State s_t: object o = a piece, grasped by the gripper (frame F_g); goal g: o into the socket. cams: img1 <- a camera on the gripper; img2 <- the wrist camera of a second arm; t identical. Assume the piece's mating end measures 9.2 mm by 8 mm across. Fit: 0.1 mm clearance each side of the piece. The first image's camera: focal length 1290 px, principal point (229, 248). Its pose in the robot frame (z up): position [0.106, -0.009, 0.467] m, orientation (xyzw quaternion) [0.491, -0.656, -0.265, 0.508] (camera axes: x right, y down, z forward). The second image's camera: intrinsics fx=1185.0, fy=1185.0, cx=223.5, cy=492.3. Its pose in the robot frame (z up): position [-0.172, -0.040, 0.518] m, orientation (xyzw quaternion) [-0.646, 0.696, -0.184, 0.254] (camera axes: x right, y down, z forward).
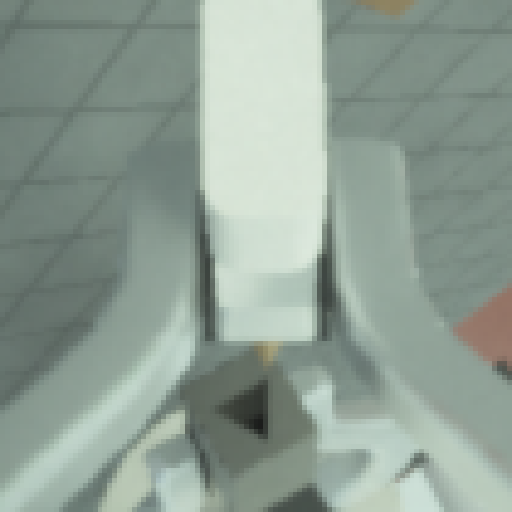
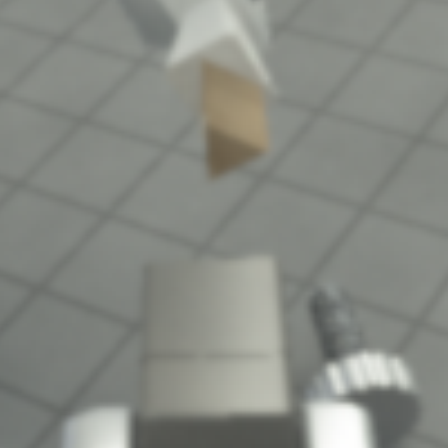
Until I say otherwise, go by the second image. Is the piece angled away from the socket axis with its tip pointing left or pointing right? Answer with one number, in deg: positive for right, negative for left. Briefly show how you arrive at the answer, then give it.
Tip at (228, 153)
30 mm back along its center line: (215, 23)
If it were straight, that would be at (222, 38)
The difference has a component of 7.3 px left
At about 6.95 px/mm, that's 7.3 / 6.95 = 1.1 mm
Its rear end leans asin(1.1 / 30) = 2° that way, so its tip points right
=> 2

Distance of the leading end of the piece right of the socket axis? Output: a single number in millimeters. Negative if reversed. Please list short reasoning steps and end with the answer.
Tip at (228, 153), socket at (214, 317)
Gap along the axis ≈ 30.3 mm
Pushed straight in, it lands at (236, 305)
Its miss has a component of 22.8 px right
Scale that way ≈ 8.99 px/mm
Offset = 22.8 / 8.99 = 2.5 mm
=> 2.5

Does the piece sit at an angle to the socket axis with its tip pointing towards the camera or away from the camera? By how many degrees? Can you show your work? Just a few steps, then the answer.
Tip at (228, 153)
30 mm back along its center line: (215, 23)
If it were straight, that would be at (222, 38)
The difference has a component of 15.7 px towards the camera
At about 6.65 px/mm, that's 15.7 / 6.65 = 2.4 mm
Its rear end leans asin(2.4 / 30) = 5° that way, so its tip points away from the camera
=> 5° away

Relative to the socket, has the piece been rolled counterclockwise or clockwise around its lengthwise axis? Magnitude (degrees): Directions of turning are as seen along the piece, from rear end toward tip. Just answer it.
30° clockwise

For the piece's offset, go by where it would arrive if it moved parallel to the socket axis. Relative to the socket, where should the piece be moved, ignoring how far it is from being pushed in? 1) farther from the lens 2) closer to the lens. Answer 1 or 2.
1

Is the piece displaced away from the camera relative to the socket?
No
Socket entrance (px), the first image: (248, 409)
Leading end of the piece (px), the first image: (266, 327)
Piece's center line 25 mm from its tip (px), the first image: (265, 253)
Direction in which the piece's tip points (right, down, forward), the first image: [0.03, 0.37, 0.93]
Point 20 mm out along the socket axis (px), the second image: (210, 212)
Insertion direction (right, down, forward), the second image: [0.03, 0.75, -0.66]
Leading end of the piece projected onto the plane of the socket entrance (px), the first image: (269, 410)

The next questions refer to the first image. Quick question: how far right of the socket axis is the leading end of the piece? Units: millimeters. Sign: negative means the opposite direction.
3.0
